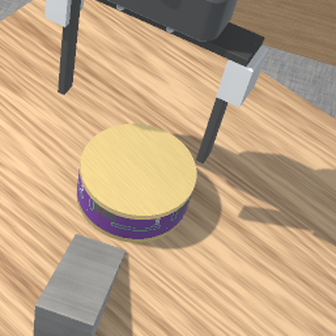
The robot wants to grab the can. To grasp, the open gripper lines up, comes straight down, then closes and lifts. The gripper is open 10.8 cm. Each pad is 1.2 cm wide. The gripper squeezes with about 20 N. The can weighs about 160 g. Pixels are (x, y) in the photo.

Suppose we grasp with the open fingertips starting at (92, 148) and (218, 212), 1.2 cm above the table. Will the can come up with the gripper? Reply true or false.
true
